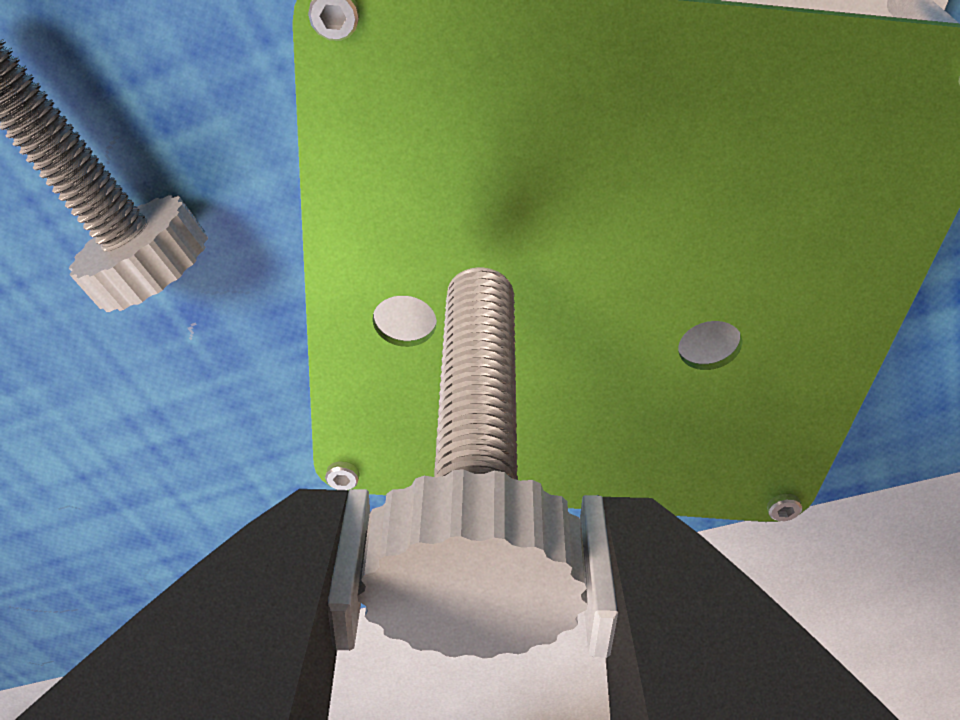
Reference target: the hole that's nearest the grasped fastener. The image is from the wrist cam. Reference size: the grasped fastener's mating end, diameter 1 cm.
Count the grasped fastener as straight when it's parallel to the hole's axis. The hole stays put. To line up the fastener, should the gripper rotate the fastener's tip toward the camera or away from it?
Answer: Rotate the tip 4° away from the camera.
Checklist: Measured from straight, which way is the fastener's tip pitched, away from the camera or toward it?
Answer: The tip is pitched 4° toward the camera.
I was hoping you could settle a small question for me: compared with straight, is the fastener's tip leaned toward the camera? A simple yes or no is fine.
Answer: Yes
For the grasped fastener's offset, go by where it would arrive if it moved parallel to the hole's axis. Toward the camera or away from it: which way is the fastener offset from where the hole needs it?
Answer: Toward
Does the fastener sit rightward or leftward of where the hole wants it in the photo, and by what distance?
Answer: Rightward, 11.2 mm
